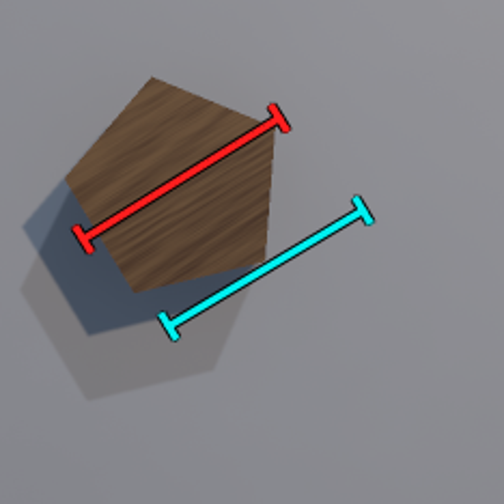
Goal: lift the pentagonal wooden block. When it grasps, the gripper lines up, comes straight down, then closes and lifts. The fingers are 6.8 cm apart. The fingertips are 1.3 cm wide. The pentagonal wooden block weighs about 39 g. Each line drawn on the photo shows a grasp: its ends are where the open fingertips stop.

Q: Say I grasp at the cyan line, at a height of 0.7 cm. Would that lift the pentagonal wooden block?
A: No.
